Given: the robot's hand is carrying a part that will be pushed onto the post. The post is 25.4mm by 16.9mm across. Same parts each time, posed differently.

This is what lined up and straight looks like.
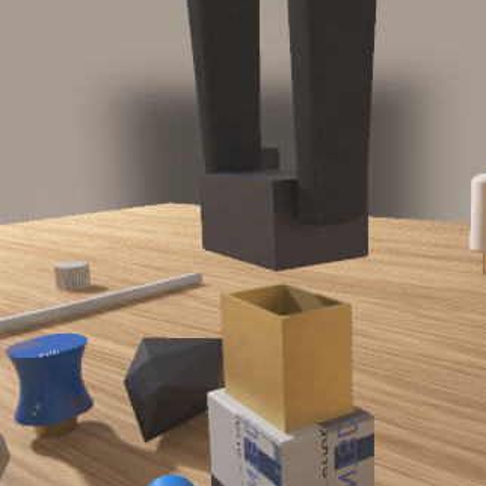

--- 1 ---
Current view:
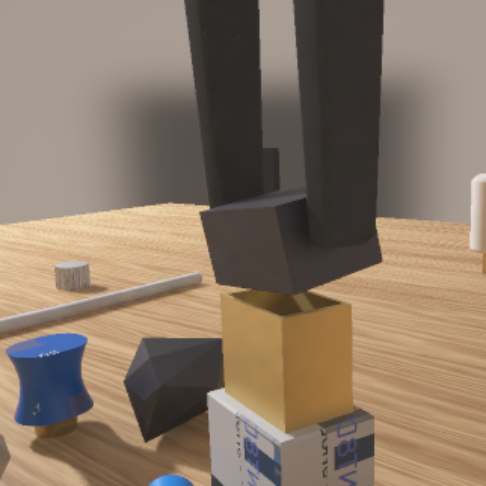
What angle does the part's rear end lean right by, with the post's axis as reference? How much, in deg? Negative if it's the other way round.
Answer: -11
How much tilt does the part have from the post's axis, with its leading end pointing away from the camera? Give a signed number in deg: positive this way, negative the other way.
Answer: -1
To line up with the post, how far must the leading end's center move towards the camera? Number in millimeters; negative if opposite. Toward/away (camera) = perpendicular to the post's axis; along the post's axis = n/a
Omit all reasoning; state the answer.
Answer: -2
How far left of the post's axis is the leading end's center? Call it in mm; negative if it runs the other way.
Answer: -3
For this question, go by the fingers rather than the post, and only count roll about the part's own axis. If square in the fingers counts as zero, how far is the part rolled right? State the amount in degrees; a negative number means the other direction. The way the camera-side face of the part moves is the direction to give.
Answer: 0
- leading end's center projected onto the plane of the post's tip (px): [296, 300]

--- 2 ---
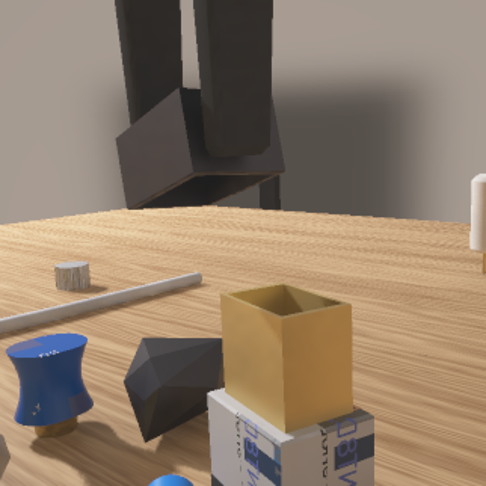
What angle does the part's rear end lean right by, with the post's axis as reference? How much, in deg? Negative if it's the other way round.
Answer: -7
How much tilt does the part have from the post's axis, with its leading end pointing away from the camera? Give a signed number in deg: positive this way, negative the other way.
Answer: -16
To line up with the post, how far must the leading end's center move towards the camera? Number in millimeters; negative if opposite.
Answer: 6
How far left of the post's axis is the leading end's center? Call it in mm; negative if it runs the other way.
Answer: 16
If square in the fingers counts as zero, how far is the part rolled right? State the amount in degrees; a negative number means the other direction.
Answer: 6
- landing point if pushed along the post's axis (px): [209, 295]

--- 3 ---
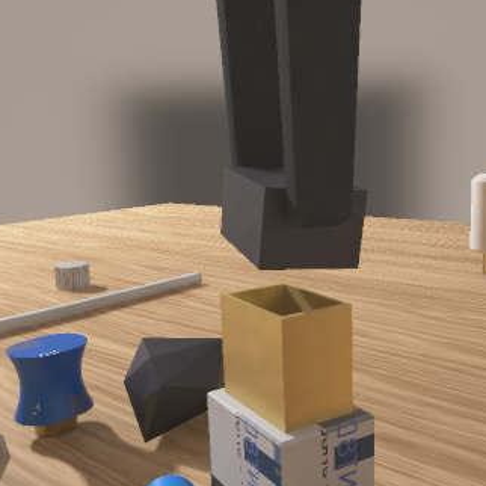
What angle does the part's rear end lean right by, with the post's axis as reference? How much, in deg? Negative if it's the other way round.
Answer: 7
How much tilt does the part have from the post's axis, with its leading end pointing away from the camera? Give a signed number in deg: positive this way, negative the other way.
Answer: 4
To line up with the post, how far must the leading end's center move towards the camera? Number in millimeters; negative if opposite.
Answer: 9
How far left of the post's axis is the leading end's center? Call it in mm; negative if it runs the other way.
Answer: -1
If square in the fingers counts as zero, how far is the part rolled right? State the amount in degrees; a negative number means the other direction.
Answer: 0
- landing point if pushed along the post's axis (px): [285, 288]
